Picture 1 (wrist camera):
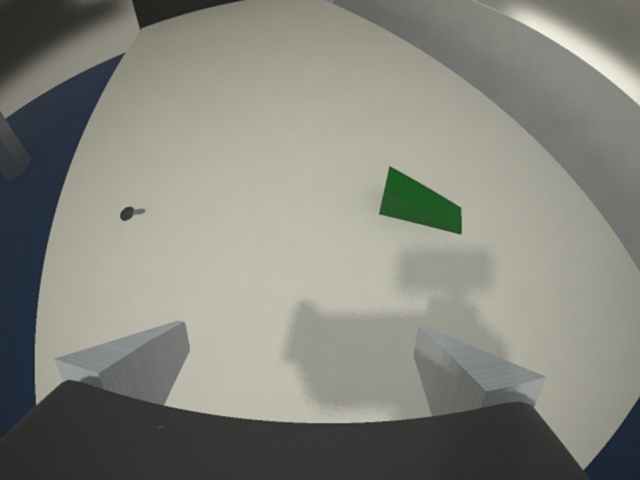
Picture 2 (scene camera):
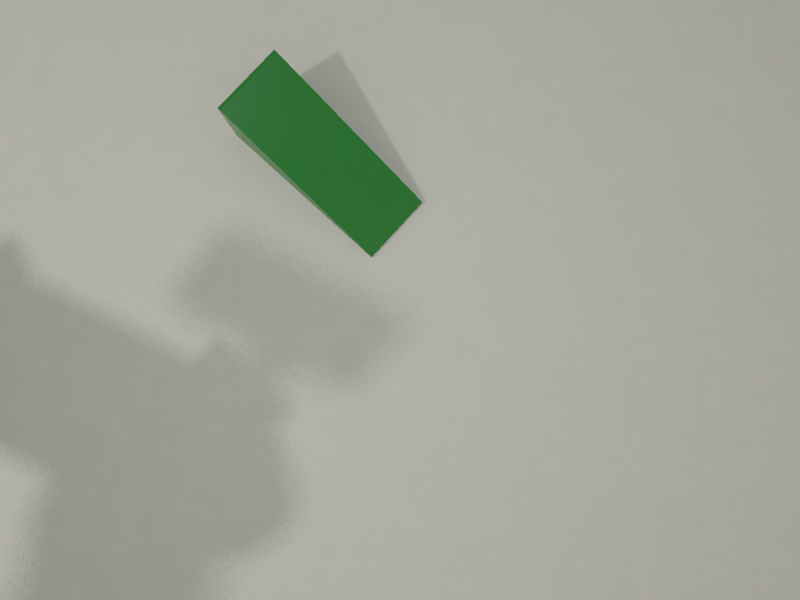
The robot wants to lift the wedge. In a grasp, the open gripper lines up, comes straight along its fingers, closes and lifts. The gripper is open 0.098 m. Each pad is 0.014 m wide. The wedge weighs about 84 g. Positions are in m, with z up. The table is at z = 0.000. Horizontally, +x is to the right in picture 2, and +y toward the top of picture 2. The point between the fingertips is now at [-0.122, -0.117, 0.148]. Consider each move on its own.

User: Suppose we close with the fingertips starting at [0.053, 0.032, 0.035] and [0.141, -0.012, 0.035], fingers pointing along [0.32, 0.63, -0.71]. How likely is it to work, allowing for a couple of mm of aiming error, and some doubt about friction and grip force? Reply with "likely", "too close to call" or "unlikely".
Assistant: unlikely

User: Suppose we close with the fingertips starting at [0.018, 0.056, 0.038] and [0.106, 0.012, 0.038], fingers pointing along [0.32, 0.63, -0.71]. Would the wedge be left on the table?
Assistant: Yes

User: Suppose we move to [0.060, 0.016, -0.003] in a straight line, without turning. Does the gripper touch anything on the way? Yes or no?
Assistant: Yes
